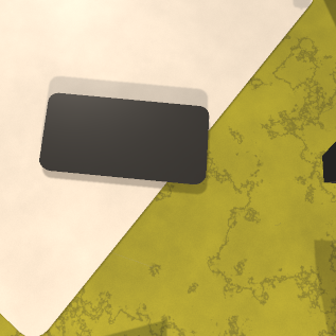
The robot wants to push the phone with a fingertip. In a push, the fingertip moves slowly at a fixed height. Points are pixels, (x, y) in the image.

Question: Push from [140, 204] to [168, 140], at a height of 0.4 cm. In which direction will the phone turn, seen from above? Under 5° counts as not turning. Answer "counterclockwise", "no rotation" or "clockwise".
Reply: counterclockwise
